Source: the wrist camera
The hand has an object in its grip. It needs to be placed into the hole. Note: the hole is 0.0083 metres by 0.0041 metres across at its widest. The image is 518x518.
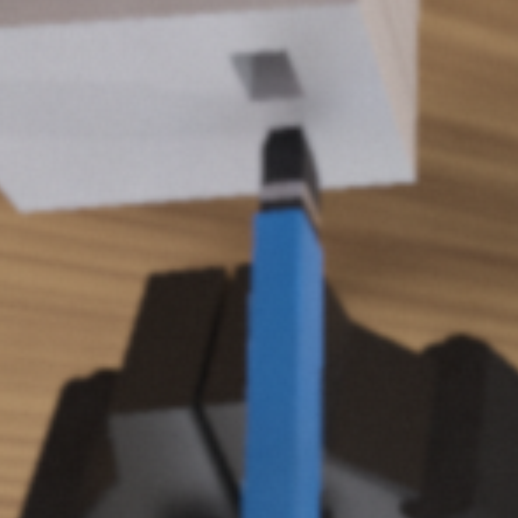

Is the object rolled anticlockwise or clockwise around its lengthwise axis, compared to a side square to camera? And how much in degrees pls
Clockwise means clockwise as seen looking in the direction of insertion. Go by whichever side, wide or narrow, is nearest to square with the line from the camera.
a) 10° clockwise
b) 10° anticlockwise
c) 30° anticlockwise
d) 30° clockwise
b

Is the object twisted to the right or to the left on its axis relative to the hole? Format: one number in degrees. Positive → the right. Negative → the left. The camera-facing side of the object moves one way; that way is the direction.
0

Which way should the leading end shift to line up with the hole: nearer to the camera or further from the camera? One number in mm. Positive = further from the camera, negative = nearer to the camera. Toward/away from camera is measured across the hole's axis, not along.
-7.5

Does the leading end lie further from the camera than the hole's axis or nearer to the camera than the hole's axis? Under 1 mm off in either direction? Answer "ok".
further

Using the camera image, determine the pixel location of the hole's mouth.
x=267, y=76

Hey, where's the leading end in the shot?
x=291, y=140

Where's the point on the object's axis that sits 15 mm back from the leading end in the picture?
x=286, y=342

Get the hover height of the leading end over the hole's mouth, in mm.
1.8 mm

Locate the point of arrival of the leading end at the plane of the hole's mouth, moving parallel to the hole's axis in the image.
x=293, y=118

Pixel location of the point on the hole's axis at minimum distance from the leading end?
x=265, y=99
